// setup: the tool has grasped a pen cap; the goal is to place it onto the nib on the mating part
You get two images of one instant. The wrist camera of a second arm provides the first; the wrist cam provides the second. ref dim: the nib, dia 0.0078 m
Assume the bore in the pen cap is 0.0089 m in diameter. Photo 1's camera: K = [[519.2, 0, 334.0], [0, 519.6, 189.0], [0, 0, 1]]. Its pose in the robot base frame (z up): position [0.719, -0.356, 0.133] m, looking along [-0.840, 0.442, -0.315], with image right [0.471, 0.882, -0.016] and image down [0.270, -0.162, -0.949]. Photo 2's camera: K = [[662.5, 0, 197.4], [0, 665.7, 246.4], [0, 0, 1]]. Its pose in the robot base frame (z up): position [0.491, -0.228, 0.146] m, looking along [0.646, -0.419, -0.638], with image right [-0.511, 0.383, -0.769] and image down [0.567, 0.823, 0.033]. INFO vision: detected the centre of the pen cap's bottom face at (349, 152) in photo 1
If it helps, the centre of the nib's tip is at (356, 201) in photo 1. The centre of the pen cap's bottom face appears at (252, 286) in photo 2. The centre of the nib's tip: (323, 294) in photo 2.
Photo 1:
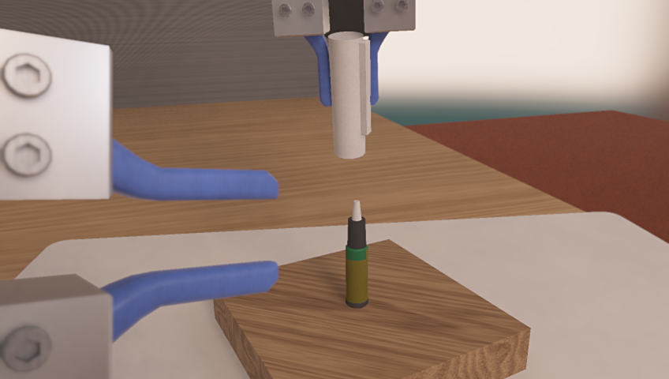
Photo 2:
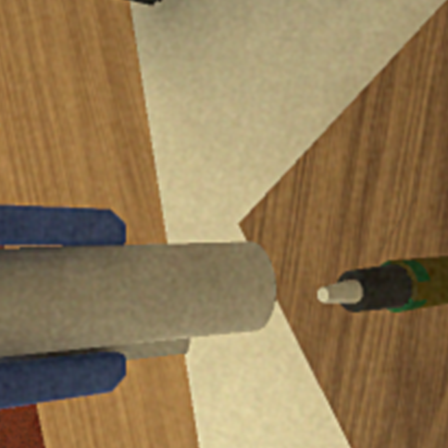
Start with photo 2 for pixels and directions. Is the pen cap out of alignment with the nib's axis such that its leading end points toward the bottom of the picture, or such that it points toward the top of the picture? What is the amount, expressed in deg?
2° down
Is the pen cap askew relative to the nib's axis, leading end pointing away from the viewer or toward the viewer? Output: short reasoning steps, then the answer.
Leading end at (252, 286)
30 mm back along its center line: (31, 300)
If it were straight, that would be at (51, 306)
The difference has a component of 24.7 px away from the viewer
At about 4.08 px/mm, that's 24.7 / 4.08 = 6.1 mm
Its tail end leans asin(6.1 / 30) = 12° that way, so its leading end points toward the viewer
So: toward
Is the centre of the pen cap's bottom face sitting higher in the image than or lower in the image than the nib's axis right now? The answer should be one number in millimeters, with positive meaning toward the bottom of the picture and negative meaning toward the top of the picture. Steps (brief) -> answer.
Leading end at (252, 286), nib at (323, 294)
Gap along the axis ≈ 18.8 mm
Pushed straight on, it lands at (339, 277)
Its miss has a component of 15.4 px toward the top of the picture
Scale that way ≈ 6.45 px/mm
Offset = 15.4 / 6.45 = 2.4 mm
So: -2.4
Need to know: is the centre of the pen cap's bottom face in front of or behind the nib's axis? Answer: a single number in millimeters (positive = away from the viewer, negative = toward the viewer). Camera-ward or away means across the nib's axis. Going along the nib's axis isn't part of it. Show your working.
Photo 2: leading end at (252, 286), nib at (323, 294)
Photo 1: leading end at (349, 152), nib at (356, 201)
Let g be the gap along the axis, d the offset away from photo 2's camera, and s the offset downward in photo 2
s ≈ -2.4 mm
In photo 2 it looks 9.3 mm out along the axis: 0.64 g + 0.77 d + 0.01 s = 9.3
In photo 1 it looks 18.9 mm out along the axis: 0.94 g - 0.34 d + 0.02 s = 18.9
Solving: g = 18.9 mm, d = -3.6 mm
So: -3.6
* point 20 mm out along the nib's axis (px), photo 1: (356, 151)
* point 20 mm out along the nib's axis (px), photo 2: (229, 306)
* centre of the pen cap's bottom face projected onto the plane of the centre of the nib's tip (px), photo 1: (350, 198)
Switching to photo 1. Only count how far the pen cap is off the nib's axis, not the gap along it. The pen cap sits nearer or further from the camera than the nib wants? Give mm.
Further, 3.6 mm.
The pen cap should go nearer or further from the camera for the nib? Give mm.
Nearer, 3.6 mm.
